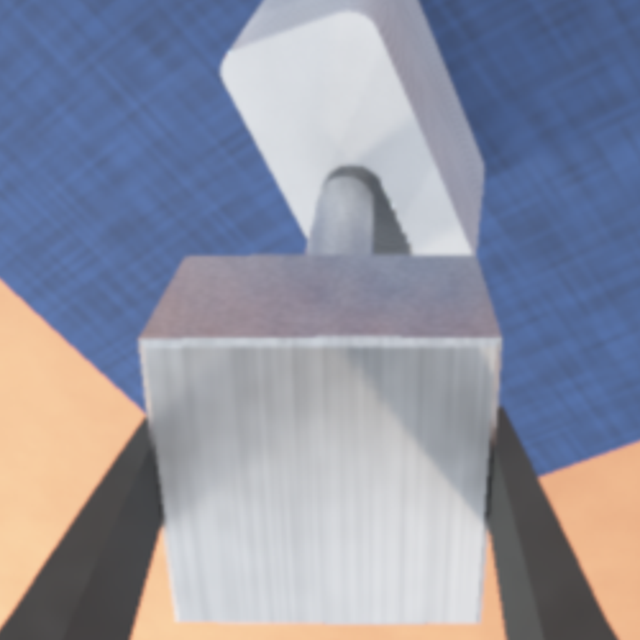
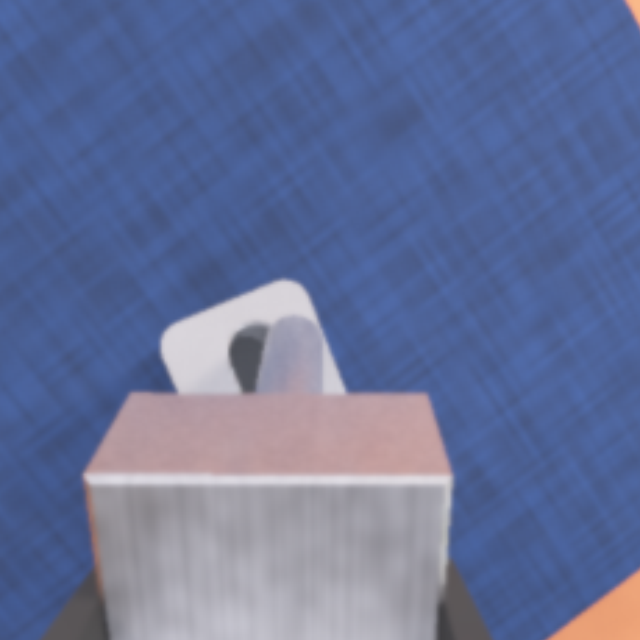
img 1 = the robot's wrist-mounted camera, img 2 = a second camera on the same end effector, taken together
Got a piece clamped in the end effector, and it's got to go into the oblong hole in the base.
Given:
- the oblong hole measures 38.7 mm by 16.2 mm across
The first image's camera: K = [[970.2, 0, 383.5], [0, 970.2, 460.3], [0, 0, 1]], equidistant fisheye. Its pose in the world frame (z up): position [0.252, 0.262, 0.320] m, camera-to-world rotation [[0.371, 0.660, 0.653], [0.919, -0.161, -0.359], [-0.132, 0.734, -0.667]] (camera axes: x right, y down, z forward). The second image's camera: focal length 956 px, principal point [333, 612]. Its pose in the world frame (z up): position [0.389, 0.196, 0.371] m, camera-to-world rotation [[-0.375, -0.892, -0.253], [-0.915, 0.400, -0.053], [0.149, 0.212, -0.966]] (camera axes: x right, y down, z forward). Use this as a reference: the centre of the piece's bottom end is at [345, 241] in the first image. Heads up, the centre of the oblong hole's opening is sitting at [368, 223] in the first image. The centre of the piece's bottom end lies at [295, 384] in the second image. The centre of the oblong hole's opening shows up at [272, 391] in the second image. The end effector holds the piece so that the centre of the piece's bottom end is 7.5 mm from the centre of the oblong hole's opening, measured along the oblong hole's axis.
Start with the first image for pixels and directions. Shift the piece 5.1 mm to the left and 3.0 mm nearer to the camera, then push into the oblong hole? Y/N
No. That move goes the wrong way. Tilt the piece's rear end 3° to the left and 19° further from the camera, pivoting on its tip. Turn it 21° anticlockwise, as seen from its rear end. Move the piece 5.1 mm to the right and 3.0 mm nearer to the camera. Then slide it straight in.
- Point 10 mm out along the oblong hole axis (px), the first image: [363, 242]
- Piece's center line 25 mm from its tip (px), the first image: [342, 270]
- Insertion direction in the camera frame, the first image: [0.13, -0.73, 0.67]
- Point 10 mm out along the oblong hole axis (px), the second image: [275, 391]
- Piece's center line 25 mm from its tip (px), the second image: [292, 413]
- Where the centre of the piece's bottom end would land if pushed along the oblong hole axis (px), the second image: [292, 385]
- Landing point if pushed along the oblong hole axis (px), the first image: [349, 226]
